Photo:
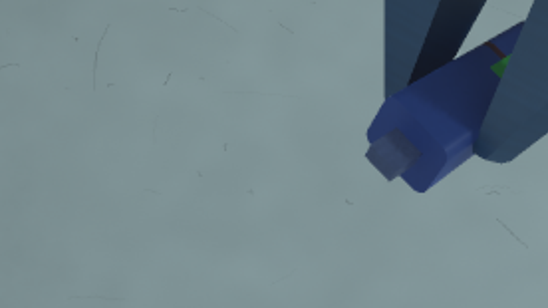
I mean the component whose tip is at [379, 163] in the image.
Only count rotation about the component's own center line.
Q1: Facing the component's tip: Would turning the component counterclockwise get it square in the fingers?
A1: Yes
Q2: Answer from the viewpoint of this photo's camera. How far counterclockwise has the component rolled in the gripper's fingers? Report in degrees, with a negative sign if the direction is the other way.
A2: -23
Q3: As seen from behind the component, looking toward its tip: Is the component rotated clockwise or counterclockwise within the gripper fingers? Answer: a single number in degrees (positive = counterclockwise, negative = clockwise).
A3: 23
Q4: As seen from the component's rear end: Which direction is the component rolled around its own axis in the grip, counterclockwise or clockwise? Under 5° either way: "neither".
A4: Counterclockwise
